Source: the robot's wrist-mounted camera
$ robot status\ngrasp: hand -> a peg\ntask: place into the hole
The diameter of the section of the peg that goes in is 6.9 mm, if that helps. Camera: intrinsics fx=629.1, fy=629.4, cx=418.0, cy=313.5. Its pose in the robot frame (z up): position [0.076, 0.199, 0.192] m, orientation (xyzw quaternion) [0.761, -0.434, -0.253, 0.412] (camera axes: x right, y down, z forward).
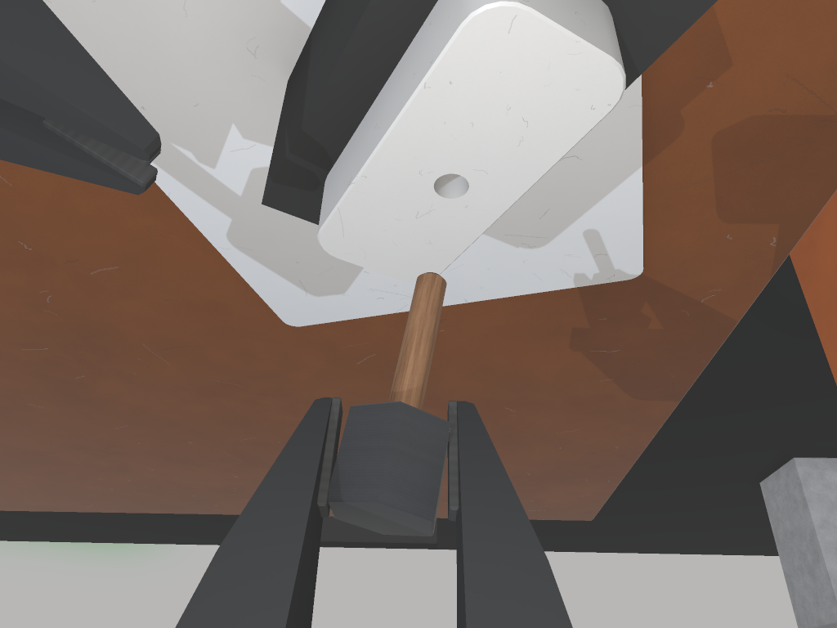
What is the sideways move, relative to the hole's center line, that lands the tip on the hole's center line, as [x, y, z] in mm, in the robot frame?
[2.1, -3.7, 0.0]
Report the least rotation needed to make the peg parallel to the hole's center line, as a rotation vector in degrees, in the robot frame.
[8, 4, 0]
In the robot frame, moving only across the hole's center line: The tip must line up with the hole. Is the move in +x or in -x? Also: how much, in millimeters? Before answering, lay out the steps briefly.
Move right ≈ 4.3 mm, along [0.52, -0.86, 0.00]
Move away from the camera ≈ 0.1 mm, along [-0.86, -0.52, 0.00]
x: 4.3 × 0.52 + 0.1 × -0.86 = 2.2 mm
Answer: 2.2 mm +x
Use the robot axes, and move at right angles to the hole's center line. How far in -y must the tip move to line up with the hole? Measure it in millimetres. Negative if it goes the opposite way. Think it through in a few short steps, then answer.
Move right ≈ 4.3 mm, along [0.52, -0.86, 0.00]
Move away from the camera ≈ 0.1 mm, along [-0.86, -0.52, 0.00]
y: 4.3 × -0.86 + 0.1 × -0.52 = -3.8 mm
Answer: 3.8
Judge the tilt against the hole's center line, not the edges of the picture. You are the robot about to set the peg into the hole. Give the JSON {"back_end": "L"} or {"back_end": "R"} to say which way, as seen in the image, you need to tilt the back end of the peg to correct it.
{"back_end": "R"}
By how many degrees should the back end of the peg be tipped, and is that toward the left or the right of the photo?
9°, toward the right.
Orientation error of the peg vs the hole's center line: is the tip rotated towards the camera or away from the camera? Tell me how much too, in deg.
1° away
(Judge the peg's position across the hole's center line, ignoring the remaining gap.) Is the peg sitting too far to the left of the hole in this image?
Yes
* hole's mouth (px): [451, 186]
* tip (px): [432, 278]
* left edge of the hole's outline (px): [433, 186]
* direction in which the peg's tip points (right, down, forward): [0.18, -0.82, 0.54]
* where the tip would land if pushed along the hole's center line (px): [434, 186]
